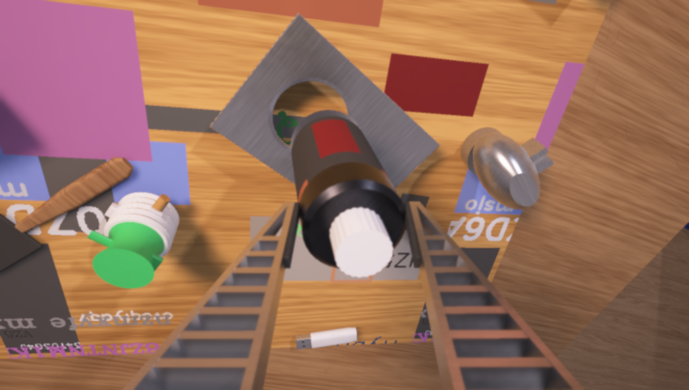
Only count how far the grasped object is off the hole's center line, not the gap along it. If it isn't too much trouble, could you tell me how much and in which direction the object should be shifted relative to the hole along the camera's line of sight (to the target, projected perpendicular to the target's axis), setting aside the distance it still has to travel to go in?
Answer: 2 mm toward the camera
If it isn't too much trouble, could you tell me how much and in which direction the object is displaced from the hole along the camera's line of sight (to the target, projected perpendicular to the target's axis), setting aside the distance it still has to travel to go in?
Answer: 2 mm away from the camera
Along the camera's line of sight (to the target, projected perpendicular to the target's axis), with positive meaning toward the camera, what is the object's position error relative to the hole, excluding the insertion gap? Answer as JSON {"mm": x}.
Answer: {"mm": -2}
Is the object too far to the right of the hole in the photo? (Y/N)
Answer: Y
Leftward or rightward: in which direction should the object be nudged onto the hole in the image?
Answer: Leftward
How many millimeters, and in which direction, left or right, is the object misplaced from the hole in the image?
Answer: 5 mm, right
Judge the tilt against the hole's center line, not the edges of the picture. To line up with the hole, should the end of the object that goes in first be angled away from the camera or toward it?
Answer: toward
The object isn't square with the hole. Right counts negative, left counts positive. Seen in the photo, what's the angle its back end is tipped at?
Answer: -2°
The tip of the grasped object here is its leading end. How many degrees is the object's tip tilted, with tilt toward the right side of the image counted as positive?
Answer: -2°
